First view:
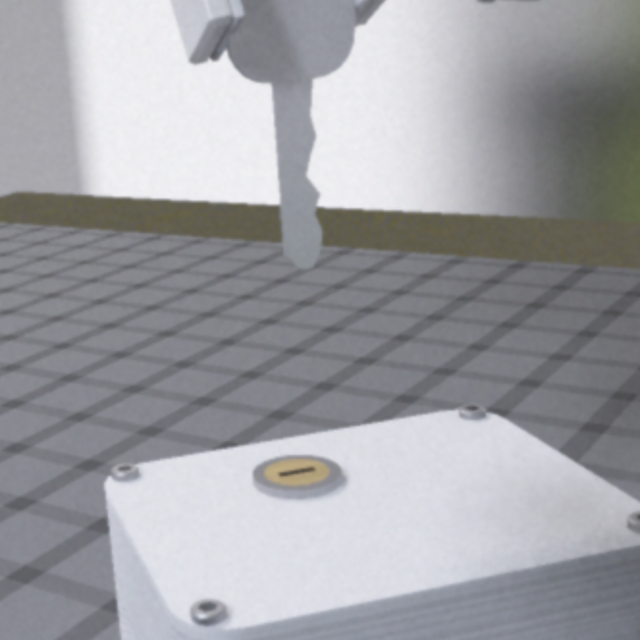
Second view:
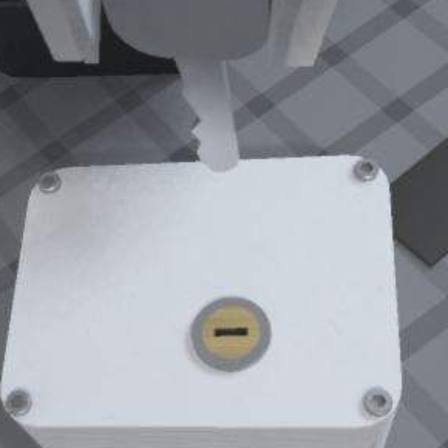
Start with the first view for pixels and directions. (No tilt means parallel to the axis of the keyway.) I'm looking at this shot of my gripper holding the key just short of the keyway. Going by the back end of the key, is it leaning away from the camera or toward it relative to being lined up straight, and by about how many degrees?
Away from the camera, 7.0°
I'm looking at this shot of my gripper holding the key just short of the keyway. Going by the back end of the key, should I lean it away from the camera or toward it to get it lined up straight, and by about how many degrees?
Toward the camera, 7.0°
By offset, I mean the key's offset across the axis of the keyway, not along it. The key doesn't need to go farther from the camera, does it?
Yes, it does.
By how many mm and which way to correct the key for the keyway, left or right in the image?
3 mm left
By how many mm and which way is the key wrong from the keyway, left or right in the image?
3 mm right
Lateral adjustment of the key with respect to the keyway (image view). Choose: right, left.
Left
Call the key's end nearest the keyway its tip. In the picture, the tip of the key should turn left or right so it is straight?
left
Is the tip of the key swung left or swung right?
It's swung right.
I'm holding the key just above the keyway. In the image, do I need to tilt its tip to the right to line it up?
No
